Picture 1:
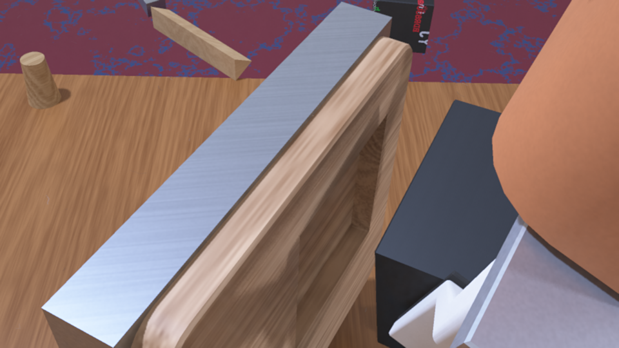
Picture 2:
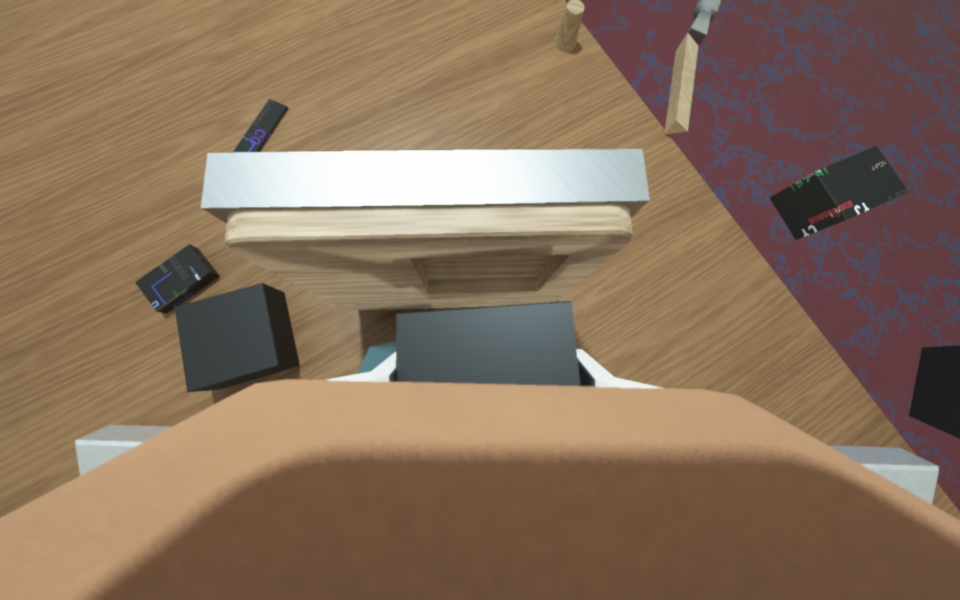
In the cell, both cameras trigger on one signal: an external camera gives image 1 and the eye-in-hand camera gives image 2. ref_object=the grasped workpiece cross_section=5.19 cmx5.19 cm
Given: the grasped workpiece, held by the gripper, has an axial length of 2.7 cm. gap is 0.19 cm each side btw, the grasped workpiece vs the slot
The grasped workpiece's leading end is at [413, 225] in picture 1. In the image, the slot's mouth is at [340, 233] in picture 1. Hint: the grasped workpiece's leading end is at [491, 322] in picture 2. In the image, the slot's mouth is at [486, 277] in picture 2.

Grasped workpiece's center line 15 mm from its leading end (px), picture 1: [465, 244]
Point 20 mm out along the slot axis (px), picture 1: [400, 259]
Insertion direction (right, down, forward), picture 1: [-0.88, -0.36, 0.31]
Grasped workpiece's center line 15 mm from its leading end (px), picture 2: [493, 364]
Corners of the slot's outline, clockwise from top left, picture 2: [410, 258], [570, 254], [538, 290], [428, 294]
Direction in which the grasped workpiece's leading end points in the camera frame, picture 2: [-0.04, -0.97, 0.24]
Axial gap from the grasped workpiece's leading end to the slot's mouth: 22 mm
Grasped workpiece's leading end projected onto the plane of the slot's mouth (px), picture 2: [488, 266]
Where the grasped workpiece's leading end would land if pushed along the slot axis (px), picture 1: [344, 197]
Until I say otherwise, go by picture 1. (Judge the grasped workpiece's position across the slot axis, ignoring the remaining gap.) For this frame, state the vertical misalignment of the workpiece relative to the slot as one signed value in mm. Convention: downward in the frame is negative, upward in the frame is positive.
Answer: +10 mm
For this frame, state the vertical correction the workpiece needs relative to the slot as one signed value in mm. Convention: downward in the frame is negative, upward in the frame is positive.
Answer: -10 mm
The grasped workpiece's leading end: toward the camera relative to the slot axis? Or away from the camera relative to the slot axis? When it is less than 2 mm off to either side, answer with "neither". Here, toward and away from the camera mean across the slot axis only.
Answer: Toward
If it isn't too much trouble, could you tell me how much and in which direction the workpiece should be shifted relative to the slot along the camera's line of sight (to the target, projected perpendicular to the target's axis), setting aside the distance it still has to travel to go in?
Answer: 13 mm away from the camera
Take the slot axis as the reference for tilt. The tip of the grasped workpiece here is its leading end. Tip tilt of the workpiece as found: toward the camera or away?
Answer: As found, the tip is tilted 2° away from the camera.
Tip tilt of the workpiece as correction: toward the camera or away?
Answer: As correction, the tip should be tilted 2° toward the camera.
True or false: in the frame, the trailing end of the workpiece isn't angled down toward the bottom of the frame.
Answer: True
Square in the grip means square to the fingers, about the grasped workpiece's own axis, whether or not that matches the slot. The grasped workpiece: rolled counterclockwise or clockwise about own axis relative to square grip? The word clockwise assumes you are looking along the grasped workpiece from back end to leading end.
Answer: Counterclockwise
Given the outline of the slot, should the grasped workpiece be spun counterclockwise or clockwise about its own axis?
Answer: Clockwise
